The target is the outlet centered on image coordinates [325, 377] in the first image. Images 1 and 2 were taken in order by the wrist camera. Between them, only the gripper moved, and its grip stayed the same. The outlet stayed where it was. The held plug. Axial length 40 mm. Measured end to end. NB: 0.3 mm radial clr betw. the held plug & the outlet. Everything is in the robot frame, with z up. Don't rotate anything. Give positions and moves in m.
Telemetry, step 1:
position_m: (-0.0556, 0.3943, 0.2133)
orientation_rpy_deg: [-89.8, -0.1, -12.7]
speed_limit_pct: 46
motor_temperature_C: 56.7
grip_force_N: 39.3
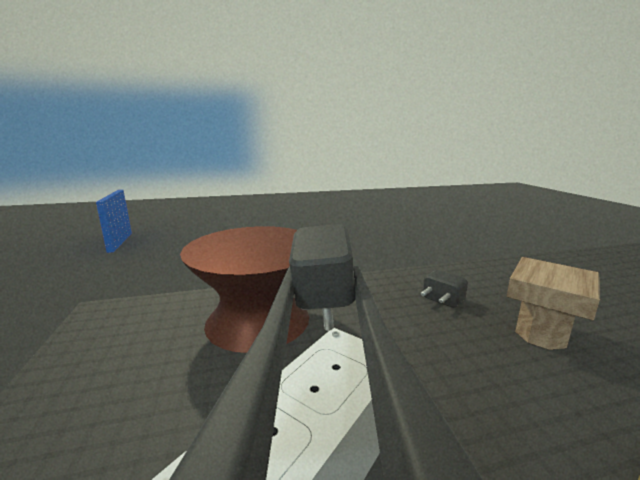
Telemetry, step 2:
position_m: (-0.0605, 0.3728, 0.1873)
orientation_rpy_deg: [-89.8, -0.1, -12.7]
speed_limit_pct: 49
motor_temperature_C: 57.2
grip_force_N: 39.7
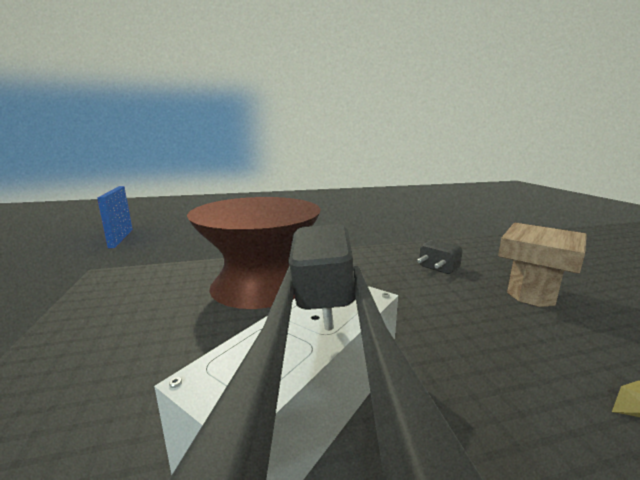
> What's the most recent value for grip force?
39.7 N
